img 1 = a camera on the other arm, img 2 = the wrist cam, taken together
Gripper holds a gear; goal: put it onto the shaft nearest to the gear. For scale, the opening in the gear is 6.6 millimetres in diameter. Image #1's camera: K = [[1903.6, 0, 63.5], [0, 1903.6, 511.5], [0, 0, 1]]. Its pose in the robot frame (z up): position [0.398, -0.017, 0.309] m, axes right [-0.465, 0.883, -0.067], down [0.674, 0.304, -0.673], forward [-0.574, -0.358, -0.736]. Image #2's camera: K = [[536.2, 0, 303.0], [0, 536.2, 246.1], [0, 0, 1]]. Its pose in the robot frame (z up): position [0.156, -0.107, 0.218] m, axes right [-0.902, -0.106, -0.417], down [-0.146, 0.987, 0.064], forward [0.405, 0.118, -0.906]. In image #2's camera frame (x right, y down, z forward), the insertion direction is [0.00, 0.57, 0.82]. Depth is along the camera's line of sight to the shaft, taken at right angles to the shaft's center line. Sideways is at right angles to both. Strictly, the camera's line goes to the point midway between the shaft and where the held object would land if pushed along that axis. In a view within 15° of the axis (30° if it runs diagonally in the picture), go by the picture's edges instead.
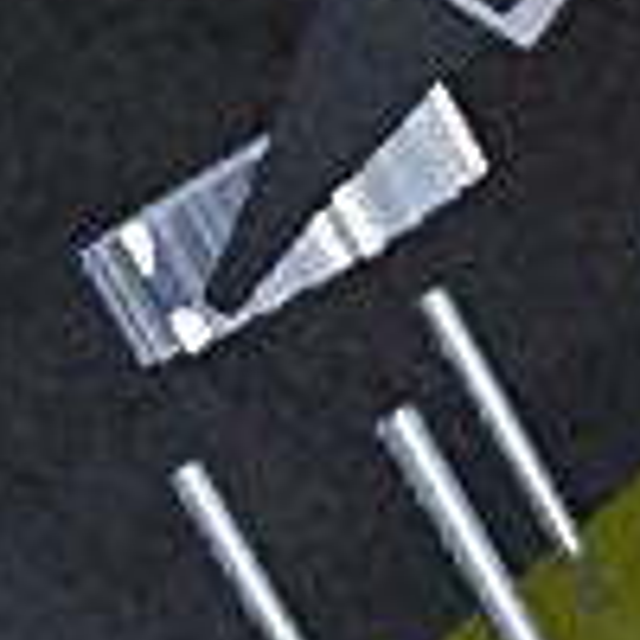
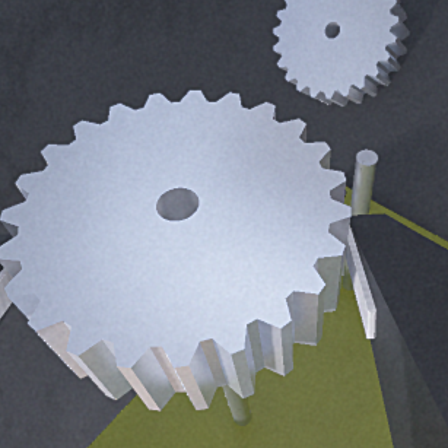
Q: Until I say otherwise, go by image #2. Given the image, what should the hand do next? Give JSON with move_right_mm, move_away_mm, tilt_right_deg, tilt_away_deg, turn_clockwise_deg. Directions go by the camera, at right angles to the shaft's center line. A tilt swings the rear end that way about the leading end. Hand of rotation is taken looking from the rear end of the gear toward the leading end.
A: {"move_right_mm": 0.0, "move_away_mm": 0.0, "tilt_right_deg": 0, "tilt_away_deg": 0, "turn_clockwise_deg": 0}
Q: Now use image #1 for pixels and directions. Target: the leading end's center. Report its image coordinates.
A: (308,264)
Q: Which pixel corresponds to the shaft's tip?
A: (393,414)
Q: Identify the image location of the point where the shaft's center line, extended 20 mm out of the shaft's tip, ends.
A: (322,288)
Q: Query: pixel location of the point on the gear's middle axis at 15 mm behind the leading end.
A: (253,167)
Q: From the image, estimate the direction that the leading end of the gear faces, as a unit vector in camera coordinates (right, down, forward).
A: [0.51, 0.85, 0.14]
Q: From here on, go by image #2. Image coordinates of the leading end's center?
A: (196,264)
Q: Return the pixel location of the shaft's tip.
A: (214,323)
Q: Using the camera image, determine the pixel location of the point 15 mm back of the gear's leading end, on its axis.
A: (180,212)
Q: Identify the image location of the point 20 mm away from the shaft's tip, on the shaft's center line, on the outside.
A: (199,275)
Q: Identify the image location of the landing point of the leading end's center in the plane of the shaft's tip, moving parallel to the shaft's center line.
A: (214,323)
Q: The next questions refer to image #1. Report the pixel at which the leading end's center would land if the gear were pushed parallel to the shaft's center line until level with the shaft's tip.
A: (393,414)
